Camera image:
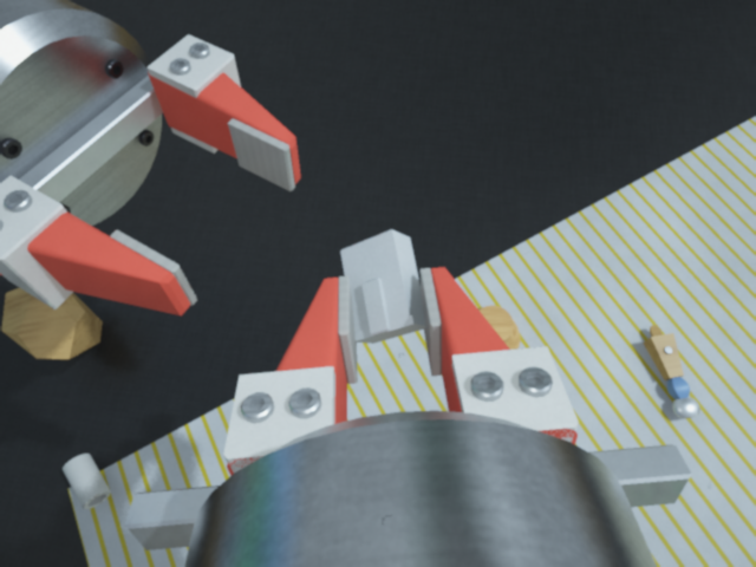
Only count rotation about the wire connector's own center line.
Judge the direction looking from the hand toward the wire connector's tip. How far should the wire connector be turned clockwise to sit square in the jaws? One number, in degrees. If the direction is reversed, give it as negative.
31
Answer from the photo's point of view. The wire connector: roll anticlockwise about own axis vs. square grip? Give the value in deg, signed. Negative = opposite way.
31
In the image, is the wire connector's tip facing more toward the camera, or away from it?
Away
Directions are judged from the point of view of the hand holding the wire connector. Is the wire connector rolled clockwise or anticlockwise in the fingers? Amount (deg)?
31° anticlockwise
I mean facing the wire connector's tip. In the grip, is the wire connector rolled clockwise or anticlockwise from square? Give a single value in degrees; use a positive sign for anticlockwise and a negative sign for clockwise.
-31
